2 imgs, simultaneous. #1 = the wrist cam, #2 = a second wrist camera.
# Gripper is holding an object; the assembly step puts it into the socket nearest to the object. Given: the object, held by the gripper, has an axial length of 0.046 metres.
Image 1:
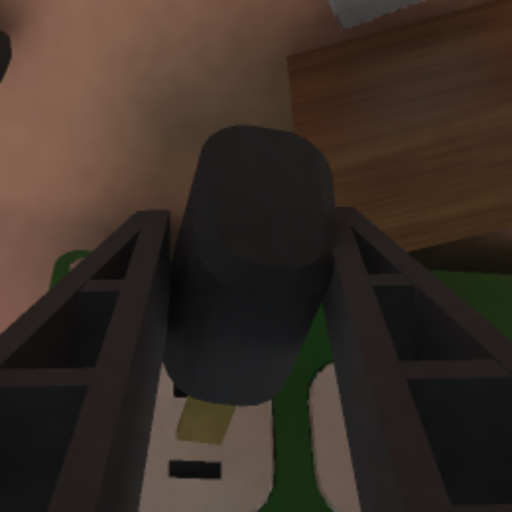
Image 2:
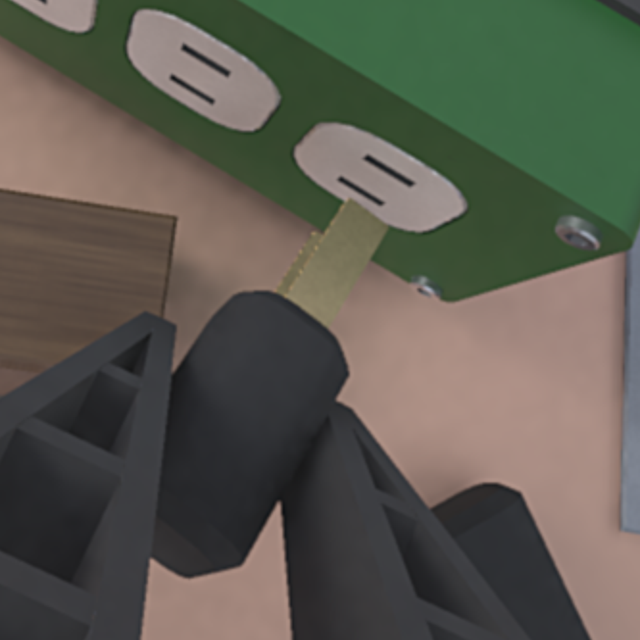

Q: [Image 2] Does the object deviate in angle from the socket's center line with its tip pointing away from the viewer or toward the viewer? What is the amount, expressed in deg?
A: 12 degrees away
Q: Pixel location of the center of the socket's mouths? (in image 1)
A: [196, 428]
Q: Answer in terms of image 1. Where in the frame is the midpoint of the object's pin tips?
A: [200, 392]
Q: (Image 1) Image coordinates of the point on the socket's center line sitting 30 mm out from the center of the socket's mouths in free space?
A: [213, 274]
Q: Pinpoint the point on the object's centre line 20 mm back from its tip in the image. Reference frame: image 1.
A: [227, 315]
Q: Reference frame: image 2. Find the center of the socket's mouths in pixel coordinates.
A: [374, 181]
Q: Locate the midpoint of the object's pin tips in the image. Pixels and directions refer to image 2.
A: [349, 228]
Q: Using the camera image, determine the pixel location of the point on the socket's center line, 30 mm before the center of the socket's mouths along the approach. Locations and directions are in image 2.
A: [272, 381]
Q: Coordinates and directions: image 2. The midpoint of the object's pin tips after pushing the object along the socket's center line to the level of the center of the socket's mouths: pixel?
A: [374, 181]
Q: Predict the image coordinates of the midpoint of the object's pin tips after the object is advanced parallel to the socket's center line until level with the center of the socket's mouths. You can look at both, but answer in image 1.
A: [196, 428]
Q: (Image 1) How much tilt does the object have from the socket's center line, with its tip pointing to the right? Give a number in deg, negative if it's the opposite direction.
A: -7
